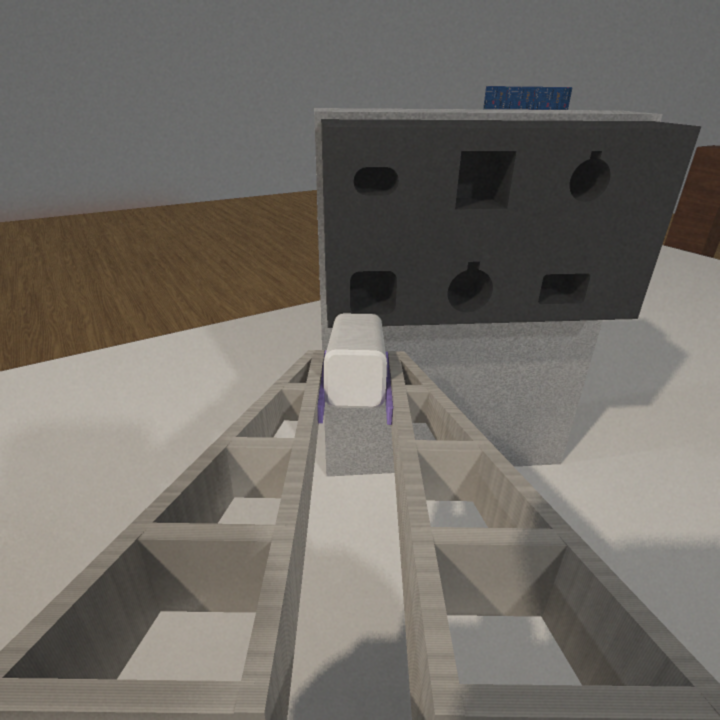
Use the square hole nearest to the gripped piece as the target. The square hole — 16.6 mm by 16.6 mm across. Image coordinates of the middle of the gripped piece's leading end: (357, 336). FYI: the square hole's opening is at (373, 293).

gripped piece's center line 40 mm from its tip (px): (355, 375)
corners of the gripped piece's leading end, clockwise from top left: (337, 315), (378, 316), (377, 355), (337, 354)
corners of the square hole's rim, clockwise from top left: (349, 271), (397, 270), (395, 314), (349, 315)
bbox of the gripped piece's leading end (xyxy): [337, 315, 378, 355]
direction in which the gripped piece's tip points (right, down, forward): [0.01, -0.31, 0.95]
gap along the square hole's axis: 12.4 mm
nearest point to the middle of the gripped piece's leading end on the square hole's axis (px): (377, 307)
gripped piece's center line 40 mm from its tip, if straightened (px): (370, 403)
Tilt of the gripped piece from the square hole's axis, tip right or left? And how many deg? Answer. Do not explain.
right, 3°
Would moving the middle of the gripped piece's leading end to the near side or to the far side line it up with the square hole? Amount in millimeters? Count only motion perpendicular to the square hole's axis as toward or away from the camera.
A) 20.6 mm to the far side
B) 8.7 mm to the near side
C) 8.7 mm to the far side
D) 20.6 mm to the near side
B
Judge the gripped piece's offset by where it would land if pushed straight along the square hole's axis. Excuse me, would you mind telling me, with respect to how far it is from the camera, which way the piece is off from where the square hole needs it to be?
Too far from the camera
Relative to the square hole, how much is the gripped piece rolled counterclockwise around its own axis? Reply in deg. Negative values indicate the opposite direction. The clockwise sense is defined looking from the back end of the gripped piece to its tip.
-1
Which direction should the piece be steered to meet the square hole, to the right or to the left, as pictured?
It should be steered to the right.
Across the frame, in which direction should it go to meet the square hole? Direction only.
right
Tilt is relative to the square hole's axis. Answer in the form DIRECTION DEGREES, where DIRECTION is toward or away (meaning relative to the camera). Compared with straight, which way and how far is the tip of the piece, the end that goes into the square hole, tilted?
away 13
